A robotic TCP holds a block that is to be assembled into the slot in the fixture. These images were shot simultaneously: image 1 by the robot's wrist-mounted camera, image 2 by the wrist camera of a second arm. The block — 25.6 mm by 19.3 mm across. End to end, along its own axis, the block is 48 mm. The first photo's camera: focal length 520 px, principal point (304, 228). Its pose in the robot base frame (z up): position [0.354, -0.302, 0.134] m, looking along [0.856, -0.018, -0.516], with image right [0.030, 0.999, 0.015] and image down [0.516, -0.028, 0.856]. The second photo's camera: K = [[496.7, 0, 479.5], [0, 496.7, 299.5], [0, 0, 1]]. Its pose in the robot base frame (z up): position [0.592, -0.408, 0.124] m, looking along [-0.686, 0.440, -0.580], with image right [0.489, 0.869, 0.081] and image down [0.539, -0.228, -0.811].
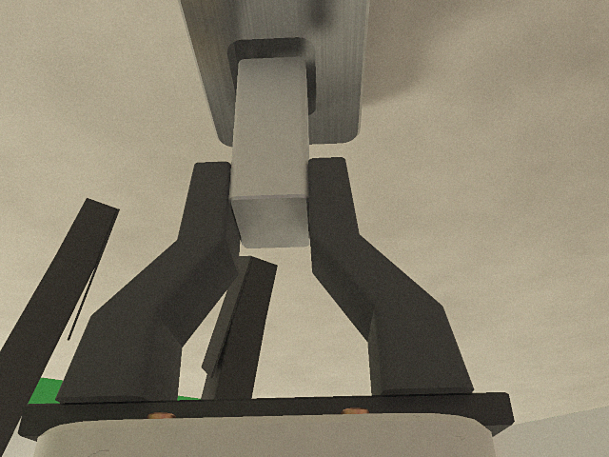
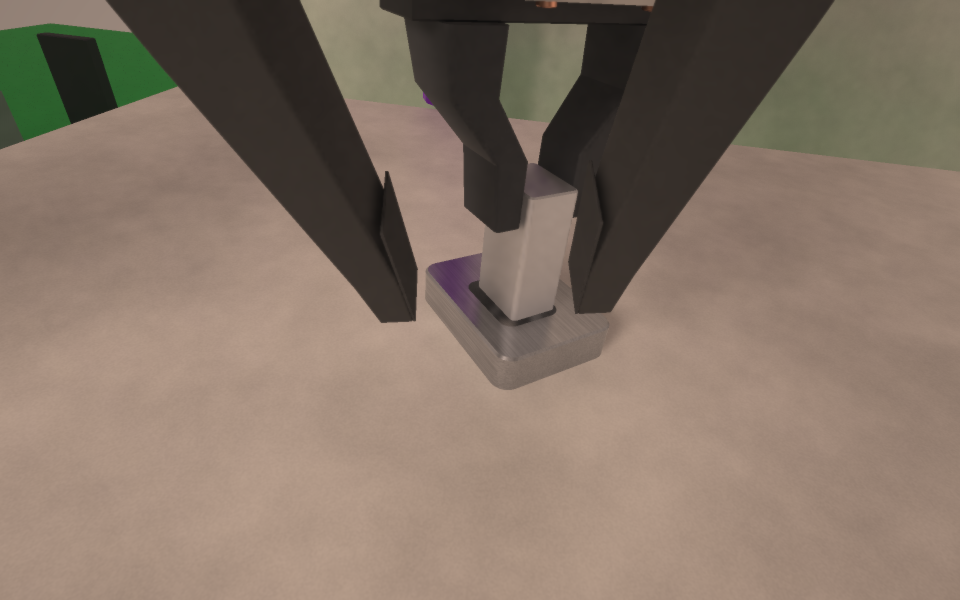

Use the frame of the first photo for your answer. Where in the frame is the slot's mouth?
(274, 81)
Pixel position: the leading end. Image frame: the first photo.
(275, 89)
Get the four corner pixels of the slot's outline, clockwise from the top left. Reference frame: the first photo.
(224, 40), (314, 36), (317, 116), (240, 119)
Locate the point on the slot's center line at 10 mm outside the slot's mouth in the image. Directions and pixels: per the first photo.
(274, 105)
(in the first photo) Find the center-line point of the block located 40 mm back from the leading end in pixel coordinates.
(273, 199)
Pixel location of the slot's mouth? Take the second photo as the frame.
(511, 297)
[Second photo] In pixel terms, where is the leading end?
(515, 297)
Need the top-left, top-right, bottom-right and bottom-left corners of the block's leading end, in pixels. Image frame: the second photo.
(478, 286), (517, 276), (552, 309), (512, 321)
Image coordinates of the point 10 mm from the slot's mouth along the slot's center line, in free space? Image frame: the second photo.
(514, 276)
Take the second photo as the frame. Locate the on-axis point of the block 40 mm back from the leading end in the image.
(530, 201)
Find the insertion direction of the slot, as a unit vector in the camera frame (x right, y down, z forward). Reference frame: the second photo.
[-0.08, 0.81, 0.58]
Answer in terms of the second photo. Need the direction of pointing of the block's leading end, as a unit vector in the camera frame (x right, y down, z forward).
[-0.08, 0.81, 0.59]
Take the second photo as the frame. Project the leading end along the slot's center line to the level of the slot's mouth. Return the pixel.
(514, 300)
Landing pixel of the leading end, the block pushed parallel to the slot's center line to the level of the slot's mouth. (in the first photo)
(275, 86)
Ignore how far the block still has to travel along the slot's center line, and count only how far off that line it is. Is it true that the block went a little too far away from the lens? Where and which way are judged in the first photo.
Yes
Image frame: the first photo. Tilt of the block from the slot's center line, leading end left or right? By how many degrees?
0°
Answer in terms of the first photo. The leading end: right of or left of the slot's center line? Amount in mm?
right, 0.3 mm
